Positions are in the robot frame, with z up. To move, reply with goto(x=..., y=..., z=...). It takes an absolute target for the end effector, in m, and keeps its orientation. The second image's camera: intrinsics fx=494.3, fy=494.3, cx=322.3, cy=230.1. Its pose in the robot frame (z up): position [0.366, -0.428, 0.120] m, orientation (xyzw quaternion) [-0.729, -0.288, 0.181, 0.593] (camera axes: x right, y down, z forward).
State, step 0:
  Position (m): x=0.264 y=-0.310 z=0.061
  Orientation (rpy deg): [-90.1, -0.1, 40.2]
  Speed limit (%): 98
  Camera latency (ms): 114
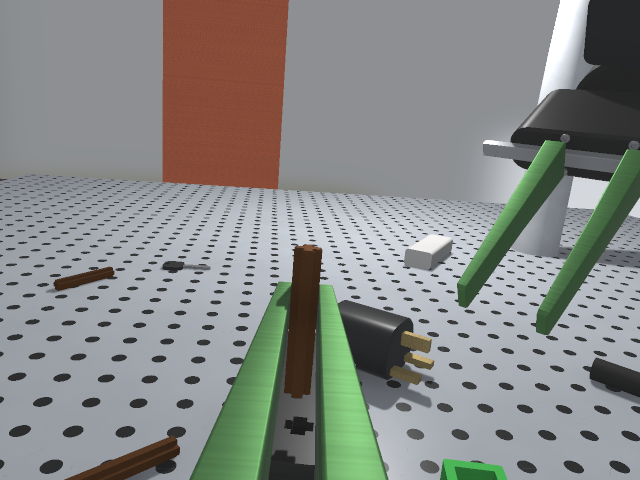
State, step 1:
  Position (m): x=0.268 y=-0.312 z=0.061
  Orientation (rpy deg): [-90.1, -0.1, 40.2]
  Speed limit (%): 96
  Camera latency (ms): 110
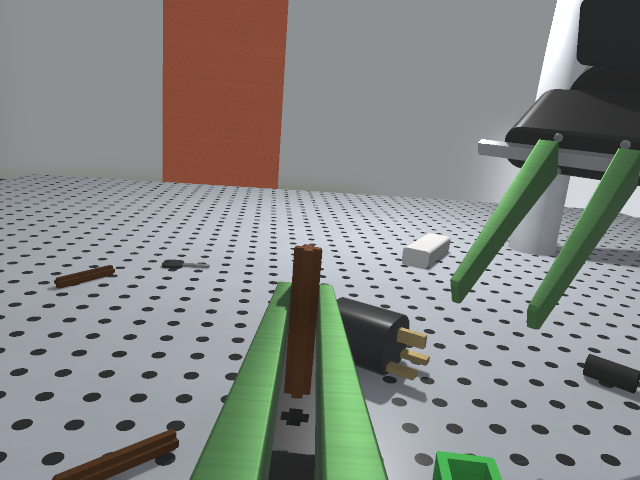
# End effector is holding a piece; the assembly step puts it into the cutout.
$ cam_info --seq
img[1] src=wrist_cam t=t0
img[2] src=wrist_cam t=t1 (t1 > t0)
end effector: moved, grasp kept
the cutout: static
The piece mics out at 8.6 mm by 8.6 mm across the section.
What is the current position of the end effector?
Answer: x=0.268 y=-0.312 z=0.061

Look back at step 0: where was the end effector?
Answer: x=0.264 y=-0.310 z=0.061
